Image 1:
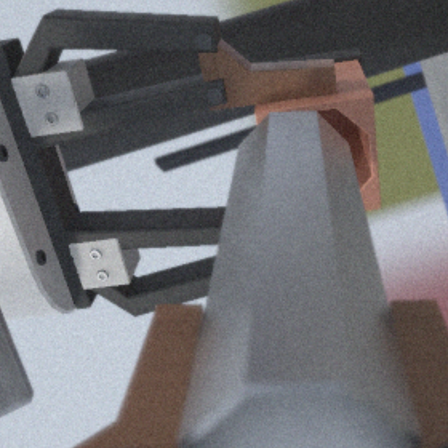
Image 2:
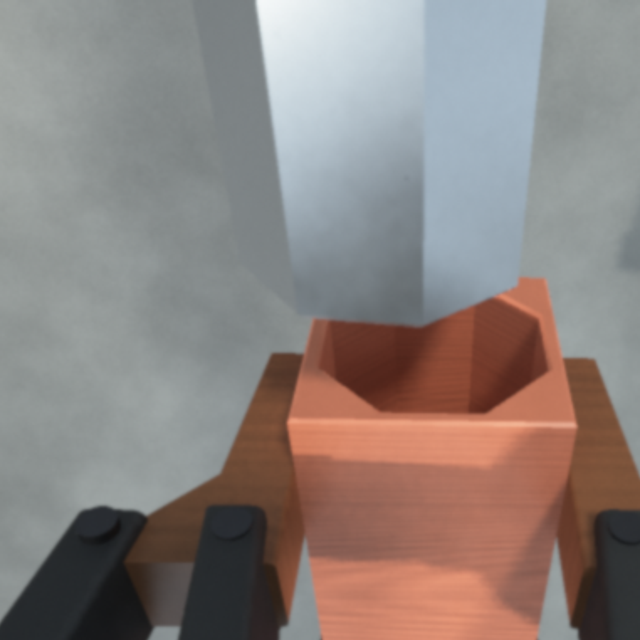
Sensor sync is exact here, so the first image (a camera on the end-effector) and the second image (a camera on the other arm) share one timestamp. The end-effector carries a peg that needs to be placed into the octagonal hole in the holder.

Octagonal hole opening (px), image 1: (320, 162)
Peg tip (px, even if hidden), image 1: (294, 166)
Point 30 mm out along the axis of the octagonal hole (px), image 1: (324, 197)
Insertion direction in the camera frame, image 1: [-0.02, -0.55, 0.83]
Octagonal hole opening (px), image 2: (434, 338)
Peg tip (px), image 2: (387, 254)
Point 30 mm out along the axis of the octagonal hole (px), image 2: (437, 118)
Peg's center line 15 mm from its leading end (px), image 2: (383, 122)
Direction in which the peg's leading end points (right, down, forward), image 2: [-0.03, 0.76, 0.65]
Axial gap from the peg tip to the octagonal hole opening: 17.0 mm
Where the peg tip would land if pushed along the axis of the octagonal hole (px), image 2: (391, 371)
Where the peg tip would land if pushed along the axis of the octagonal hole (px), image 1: (293, 148)
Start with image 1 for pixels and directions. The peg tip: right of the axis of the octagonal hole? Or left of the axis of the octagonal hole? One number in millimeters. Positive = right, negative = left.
-7.8
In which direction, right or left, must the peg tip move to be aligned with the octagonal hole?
Right
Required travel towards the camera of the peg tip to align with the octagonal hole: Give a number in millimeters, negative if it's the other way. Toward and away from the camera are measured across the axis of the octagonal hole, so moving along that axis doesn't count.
-5.1
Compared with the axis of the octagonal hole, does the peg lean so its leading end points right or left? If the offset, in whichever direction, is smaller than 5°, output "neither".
neither
